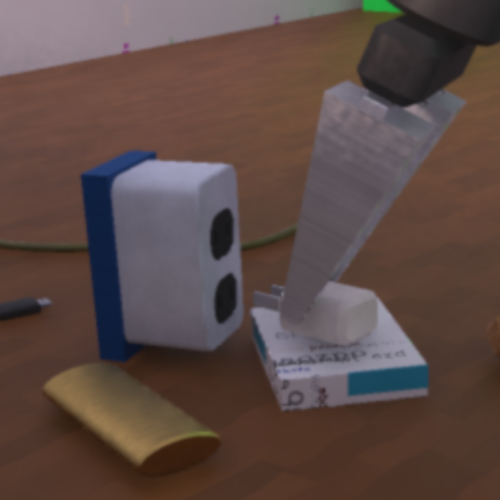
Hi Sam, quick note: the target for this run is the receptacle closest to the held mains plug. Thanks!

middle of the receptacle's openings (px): [226, 298]
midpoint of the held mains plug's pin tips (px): [263, 295]
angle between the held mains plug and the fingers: 68°
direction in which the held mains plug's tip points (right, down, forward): [-0.77, -0.22, 0.60]
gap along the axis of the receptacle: 18.5 mm
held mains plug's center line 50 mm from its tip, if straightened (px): [367, 304]
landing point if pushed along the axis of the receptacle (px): [225, 291]
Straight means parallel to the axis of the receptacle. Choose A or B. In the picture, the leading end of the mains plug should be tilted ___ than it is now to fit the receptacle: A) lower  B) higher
A
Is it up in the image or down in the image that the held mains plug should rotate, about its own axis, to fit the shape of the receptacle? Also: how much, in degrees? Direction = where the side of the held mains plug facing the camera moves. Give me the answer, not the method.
down, 3°
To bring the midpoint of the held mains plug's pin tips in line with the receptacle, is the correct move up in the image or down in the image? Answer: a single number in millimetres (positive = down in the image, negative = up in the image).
3.2
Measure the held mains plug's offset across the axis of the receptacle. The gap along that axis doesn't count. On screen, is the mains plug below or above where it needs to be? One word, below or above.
above
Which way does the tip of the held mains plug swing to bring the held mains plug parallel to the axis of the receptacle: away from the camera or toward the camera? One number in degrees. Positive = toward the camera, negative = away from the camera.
17
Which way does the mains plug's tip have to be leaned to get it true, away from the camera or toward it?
Toward
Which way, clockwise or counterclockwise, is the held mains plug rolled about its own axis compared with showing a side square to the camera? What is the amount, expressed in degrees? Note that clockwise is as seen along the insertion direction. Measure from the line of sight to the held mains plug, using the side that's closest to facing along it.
counterclockwise, 23°
